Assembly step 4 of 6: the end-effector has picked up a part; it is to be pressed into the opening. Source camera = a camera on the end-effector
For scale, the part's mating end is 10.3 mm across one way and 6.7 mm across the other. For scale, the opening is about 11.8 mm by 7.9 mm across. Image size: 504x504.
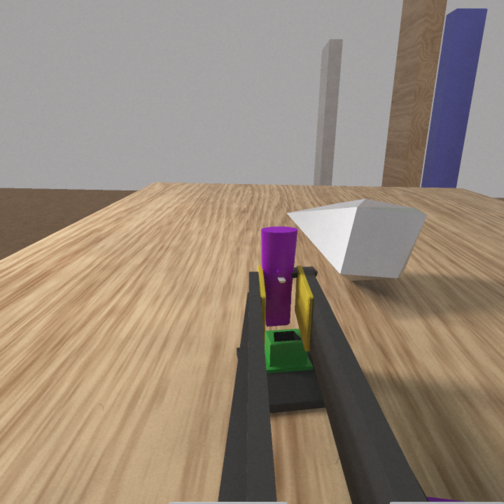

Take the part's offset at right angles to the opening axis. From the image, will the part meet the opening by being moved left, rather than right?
No
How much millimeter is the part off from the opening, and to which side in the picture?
4.4 mm to the left
